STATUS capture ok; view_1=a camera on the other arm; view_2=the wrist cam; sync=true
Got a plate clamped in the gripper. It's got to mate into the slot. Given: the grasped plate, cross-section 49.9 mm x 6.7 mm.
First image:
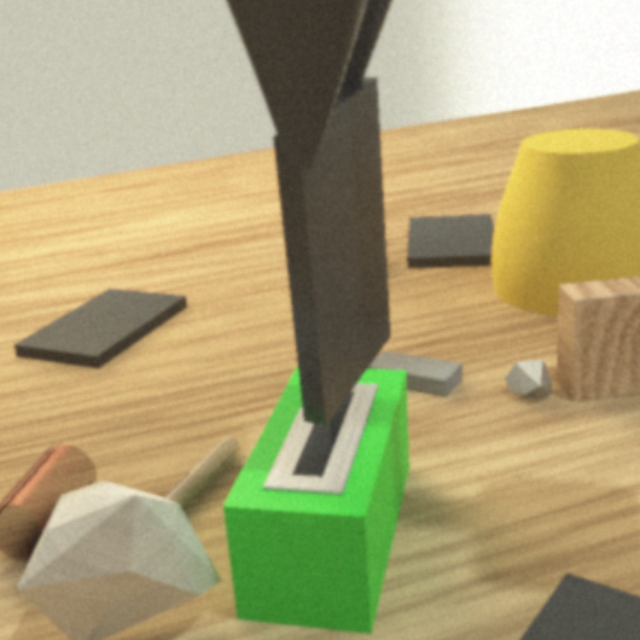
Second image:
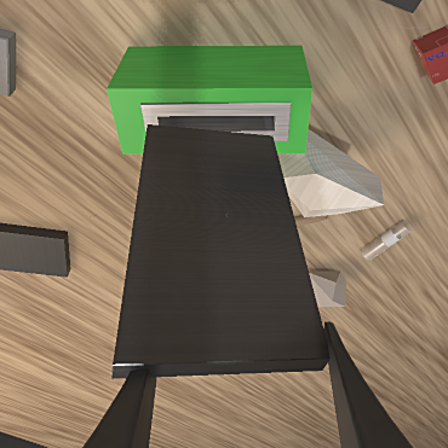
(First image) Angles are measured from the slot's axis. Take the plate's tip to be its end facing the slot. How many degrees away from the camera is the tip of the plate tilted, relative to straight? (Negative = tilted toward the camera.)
6.7°
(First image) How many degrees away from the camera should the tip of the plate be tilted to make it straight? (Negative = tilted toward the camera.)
-6.7°
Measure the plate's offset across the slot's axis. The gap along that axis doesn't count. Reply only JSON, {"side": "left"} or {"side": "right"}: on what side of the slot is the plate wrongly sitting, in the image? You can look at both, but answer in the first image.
{"side": "right"}
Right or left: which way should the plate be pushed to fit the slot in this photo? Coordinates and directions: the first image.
It should be pushed to the left.
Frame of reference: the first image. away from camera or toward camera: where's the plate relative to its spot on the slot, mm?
toward camera, 1 mm
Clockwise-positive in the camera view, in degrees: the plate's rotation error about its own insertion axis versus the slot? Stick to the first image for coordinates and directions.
12.8°
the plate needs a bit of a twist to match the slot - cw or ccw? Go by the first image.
ccw
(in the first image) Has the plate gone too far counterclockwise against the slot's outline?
No
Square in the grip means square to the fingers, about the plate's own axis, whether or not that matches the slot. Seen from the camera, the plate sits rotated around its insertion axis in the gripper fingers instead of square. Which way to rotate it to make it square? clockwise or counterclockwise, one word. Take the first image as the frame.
counterclockwise
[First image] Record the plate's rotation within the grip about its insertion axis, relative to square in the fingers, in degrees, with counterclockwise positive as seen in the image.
-12.7°
